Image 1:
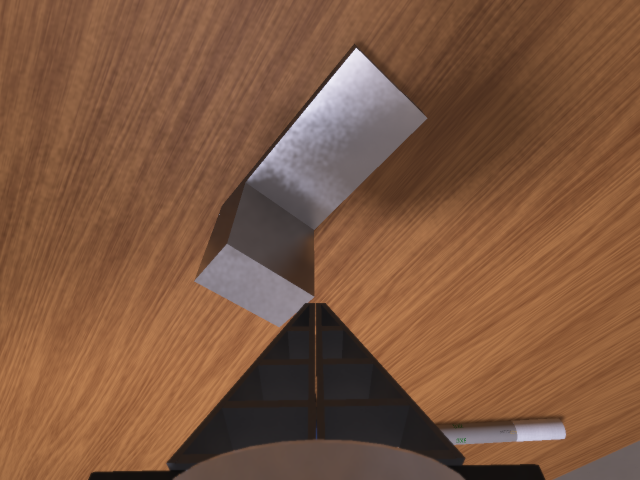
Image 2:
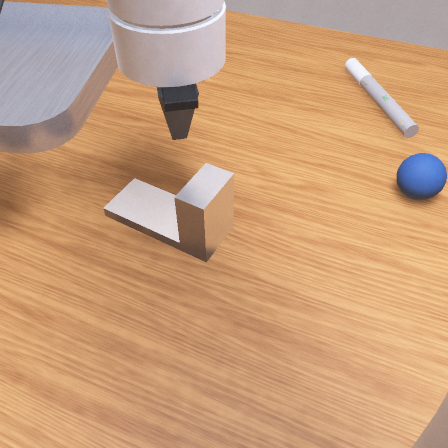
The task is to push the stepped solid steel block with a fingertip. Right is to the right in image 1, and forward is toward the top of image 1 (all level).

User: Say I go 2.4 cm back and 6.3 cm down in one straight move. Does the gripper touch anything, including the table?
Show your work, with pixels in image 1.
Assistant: Path of the gripper's tip: (315, 313) to (314, 255)
Height above the table: 8.8 cm to 2.5 cm
After 3.1 cm, a finger hits the stepped solid steel block at (305, 292).
Answer: Yes.
